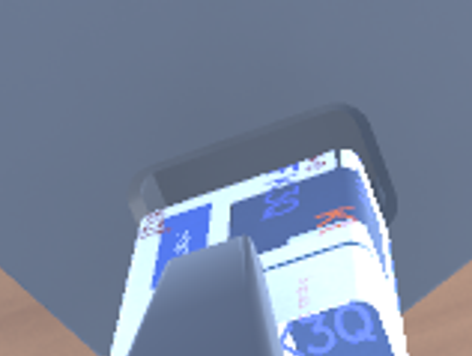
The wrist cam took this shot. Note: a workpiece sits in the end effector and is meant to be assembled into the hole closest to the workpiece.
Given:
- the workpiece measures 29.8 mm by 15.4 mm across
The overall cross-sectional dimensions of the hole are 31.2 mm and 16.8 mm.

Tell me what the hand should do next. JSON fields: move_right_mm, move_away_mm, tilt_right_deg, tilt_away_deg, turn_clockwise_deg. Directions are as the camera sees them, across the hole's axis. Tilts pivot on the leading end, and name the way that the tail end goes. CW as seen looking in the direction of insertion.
{"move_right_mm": -0.4, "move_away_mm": 0.1, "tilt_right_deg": 0, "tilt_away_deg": 0, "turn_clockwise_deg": 0}

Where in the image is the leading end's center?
(263, 233)

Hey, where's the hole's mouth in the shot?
(261, 200)

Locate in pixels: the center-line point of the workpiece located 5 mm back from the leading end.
(263, 250)

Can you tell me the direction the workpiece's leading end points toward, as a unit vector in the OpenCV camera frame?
[0.05, -0.39, 0.92]

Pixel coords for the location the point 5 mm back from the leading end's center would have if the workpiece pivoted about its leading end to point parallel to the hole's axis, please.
(263, 250)

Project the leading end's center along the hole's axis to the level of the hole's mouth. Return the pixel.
(264, 200)
